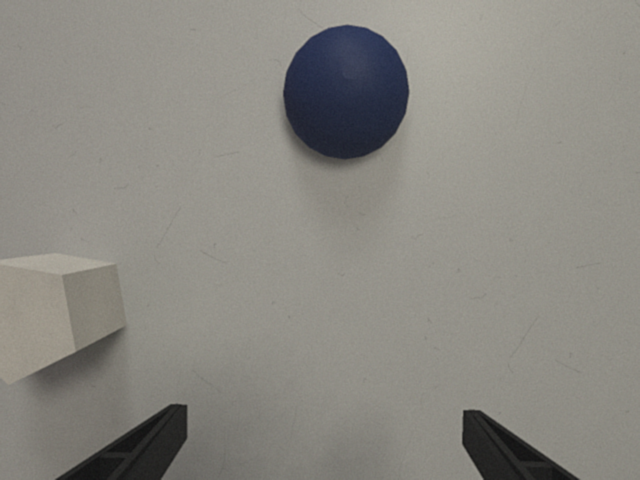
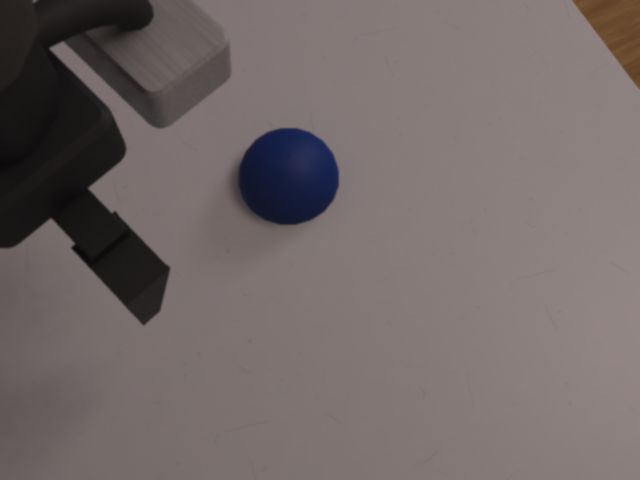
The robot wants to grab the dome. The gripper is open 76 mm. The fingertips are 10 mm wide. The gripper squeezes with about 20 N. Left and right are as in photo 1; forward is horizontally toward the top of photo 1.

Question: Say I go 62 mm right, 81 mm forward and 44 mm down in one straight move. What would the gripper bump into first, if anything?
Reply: Nothing
